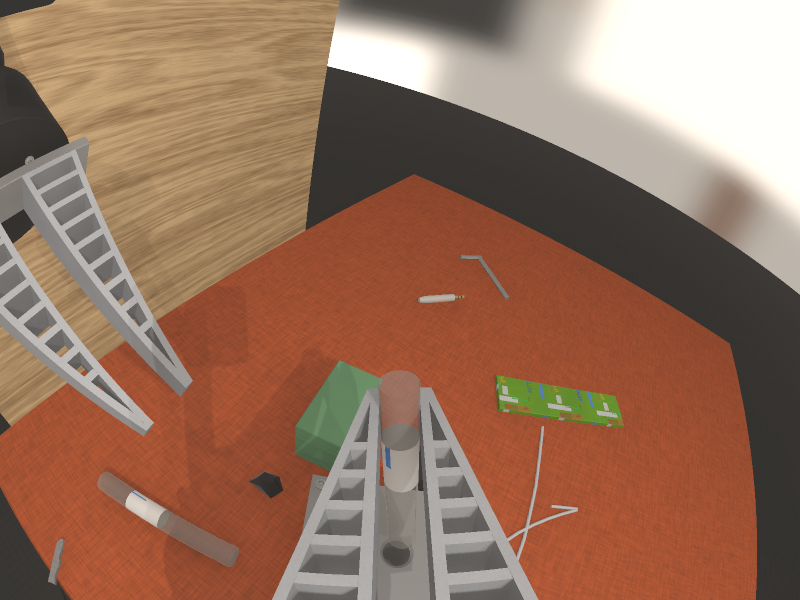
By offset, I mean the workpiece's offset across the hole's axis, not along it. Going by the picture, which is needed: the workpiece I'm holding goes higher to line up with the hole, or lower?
lower
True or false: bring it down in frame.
True
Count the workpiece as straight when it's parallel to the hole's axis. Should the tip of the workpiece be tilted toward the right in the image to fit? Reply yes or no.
no
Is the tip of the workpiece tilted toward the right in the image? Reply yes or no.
yes
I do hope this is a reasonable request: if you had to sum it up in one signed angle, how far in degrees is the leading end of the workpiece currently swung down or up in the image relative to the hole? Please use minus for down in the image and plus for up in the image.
-13°
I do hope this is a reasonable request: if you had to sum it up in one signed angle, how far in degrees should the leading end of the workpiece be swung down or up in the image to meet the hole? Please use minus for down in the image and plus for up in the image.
+13°
